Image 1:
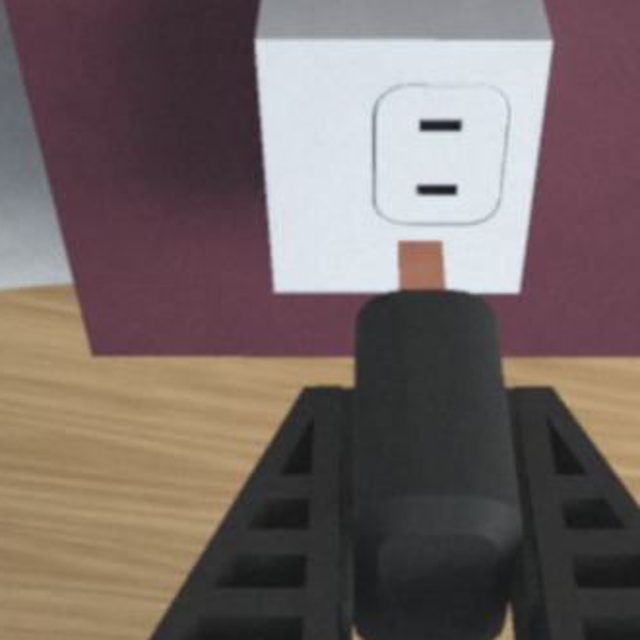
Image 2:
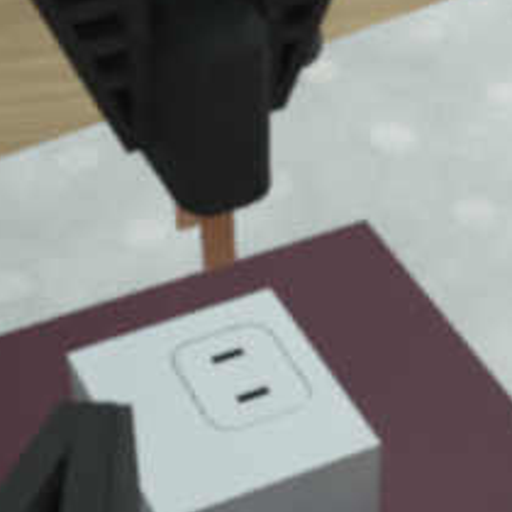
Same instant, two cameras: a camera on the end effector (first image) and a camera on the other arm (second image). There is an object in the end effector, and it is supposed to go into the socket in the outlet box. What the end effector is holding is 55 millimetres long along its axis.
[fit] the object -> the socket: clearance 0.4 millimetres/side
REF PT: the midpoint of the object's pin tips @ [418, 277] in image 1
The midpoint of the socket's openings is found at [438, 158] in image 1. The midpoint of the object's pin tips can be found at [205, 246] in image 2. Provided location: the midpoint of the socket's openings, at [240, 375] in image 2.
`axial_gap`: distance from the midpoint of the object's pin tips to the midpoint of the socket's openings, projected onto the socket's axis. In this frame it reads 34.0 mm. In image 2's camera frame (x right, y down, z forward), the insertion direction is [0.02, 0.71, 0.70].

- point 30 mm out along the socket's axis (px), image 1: [448, 271]
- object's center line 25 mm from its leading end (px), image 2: [199, 138]
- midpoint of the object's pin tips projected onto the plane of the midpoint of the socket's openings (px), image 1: [411, 147]

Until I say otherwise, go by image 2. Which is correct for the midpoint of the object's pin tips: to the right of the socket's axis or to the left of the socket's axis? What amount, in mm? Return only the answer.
5.2 mm left

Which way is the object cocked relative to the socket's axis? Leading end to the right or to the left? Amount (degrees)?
0°
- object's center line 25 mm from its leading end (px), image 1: [424, 403]
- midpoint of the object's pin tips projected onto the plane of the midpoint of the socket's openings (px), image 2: [214, 375]

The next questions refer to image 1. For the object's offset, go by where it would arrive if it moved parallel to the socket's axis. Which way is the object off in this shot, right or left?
It's off to the left.
